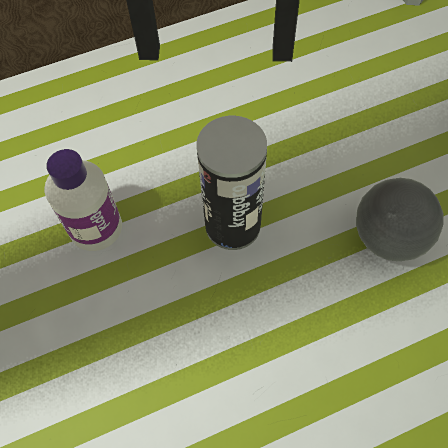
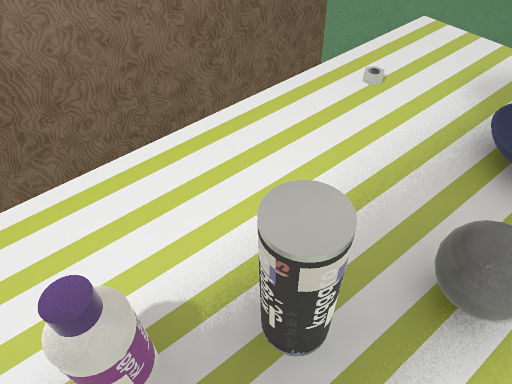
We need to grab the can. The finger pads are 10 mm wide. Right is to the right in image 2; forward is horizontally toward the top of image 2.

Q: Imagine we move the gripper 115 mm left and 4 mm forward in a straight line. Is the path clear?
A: Yes
